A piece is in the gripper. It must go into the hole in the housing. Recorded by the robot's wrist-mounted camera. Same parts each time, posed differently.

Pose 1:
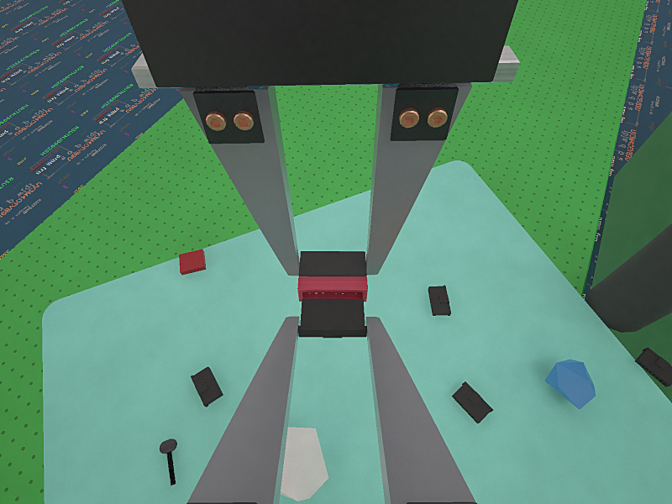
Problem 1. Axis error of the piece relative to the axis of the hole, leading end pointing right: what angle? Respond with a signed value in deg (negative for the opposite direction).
0
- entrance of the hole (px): (332, 296)
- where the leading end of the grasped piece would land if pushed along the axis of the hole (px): (332, 296)

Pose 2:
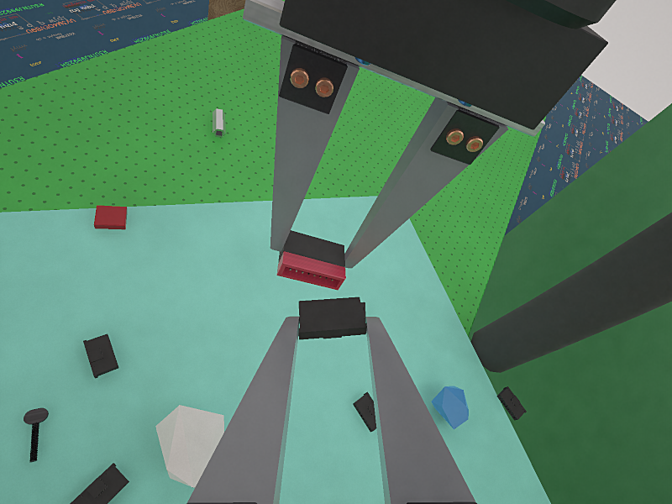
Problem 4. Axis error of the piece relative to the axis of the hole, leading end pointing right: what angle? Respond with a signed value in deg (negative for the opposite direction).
-6
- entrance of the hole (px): (311, 277)
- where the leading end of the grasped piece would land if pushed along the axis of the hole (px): (328, 277)
